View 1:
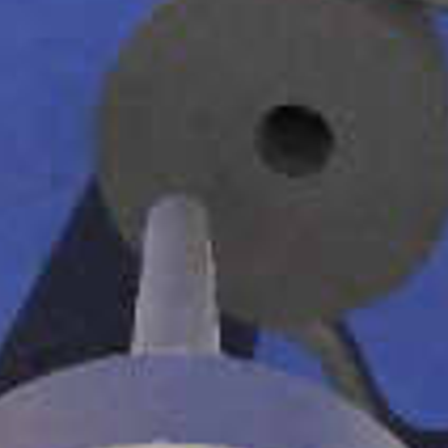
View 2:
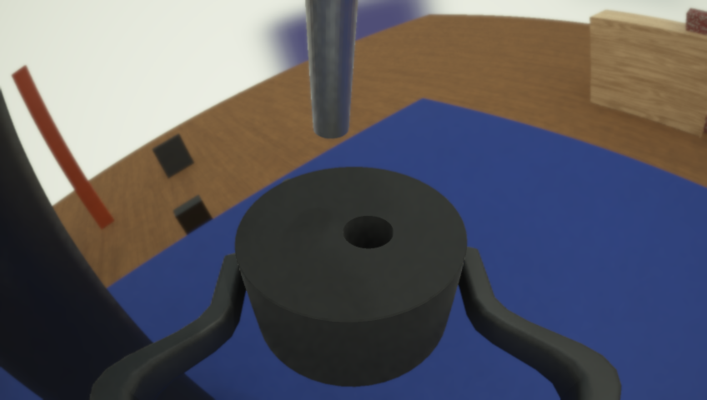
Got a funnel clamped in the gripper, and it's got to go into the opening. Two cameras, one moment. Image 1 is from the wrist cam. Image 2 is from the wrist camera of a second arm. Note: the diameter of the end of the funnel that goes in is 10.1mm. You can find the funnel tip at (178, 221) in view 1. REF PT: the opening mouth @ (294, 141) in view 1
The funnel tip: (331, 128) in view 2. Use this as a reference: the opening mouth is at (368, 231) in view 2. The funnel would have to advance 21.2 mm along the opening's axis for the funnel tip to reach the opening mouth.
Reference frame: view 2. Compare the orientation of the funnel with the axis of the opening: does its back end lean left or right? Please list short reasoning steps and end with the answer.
Leading end at (331, 128)
20 mm back along its center line: (331, 46)
If it were straight, that would be at (327, 41)
The difference has a component of 4.6 px right
At about 4.98 px/mm, that's 4.6 / 4.98 = 0.9 mm
Its back end leans asin(0.9 / 20) = 3° that way, so its leading end points left
So: right
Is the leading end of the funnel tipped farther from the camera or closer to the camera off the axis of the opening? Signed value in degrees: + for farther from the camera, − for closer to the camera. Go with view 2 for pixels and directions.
11
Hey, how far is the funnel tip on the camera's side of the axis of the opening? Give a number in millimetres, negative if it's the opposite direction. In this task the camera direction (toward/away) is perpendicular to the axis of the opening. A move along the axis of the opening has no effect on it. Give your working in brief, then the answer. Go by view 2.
View 2: leading end at (331, 128), opening at (368, 231)
View 1: leading end at (178, 221), opening at (294, 141)
Let g be the gap along the axis, d the offset away from view 2's camera, and s the offset to the right in view 2
s ≈ -7.9 mm
In view 2 it looks 23.1 mm out along the axis: 0.76 g + 0.65 d + 0.04 s = 23.1
In view 1 it looks -12.0 mm across the axis (right is positive): -1.0 d + 0.1 s = -12.0
Solving: g = 21.2 mm, d = 11.2 mm
So: -11.2
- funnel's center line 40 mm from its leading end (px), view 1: (175, 414)
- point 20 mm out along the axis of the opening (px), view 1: (277, 200)
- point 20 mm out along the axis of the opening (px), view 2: (368, 155)
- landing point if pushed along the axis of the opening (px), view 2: (335, 203)
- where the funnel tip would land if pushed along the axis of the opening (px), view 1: (206, 158)
